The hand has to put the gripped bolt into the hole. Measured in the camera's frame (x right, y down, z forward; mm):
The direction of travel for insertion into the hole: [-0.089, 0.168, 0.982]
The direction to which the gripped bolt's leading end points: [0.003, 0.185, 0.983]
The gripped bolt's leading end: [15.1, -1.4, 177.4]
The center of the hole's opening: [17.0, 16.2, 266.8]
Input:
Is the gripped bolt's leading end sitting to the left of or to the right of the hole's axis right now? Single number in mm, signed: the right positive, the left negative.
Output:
-10.0
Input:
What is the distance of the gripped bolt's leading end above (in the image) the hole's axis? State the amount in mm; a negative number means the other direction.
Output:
+2.3
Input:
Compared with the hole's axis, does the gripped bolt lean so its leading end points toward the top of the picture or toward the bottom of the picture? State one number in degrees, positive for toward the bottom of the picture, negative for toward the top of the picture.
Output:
+1
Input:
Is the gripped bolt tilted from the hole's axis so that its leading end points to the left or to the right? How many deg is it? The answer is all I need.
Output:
Right, 5°
